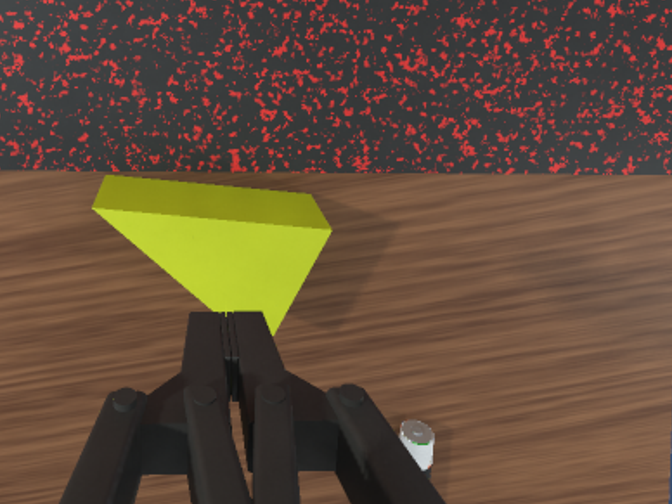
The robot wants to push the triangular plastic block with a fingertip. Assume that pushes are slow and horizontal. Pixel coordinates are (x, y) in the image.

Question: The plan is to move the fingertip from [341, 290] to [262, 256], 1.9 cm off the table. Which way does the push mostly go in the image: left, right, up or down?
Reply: left

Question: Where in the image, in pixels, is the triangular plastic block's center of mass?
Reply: [227, 243]

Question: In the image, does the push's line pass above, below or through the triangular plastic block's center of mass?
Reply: Through it

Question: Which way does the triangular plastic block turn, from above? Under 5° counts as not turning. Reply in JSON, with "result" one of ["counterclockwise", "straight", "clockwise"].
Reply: {"result": "straight"}
